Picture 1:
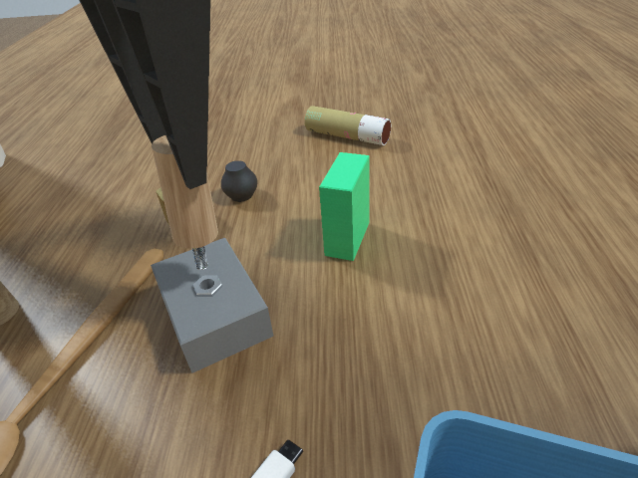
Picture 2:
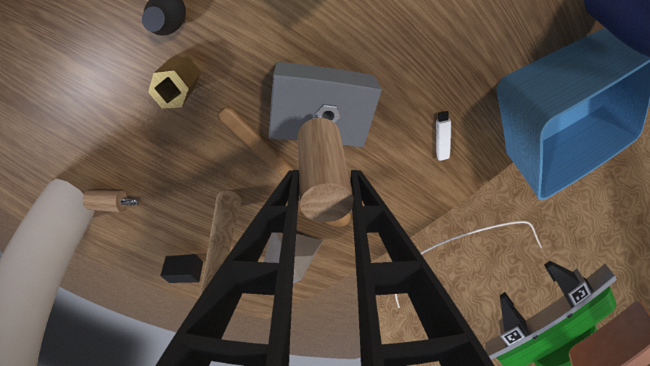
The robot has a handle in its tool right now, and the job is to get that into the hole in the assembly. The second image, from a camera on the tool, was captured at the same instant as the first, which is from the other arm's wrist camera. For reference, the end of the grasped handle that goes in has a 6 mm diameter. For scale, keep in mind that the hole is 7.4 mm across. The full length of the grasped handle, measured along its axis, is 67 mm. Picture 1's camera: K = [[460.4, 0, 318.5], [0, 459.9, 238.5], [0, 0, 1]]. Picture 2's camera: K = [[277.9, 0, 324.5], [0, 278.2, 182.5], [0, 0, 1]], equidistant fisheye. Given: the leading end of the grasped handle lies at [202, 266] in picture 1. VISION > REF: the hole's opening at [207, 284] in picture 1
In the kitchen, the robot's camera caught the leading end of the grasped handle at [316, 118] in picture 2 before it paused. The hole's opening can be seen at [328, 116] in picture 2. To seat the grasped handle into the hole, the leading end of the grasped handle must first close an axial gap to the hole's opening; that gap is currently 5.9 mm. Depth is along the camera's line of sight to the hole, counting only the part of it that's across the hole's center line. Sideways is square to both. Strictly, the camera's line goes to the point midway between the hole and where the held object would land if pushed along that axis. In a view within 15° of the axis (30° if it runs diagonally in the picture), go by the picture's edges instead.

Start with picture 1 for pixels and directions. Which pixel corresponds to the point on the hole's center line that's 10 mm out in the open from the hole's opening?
[202, 269]
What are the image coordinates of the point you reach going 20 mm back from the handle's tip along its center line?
[195, 234]
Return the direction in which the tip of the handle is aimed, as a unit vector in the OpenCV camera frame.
[0.00, 0.79, 0.62]
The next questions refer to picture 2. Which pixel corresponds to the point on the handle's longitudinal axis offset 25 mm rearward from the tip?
[319, 141]
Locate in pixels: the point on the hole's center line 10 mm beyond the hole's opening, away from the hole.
[329, 125]
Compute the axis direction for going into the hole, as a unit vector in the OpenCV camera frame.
[-0.06, -0.70, 0.71]
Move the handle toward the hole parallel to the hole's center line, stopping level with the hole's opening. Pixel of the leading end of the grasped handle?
[316, 113]
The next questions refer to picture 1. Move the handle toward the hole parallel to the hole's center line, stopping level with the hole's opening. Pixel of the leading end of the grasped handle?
[204, 274]
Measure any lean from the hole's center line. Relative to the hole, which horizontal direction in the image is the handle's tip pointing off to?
Left
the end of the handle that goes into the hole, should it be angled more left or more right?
right
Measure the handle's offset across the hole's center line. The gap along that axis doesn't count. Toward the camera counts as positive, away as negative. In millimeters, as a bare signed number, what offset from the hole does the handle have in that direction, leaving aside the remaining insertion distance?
-7.1
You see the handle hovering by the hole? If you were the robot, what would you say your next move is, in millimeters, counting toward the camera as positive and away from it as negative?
+7.1 mm
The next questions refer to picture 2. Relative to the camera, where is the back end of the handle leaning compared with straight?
Toward the camera
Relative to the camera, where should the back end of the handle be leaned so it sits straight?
Away from the camera
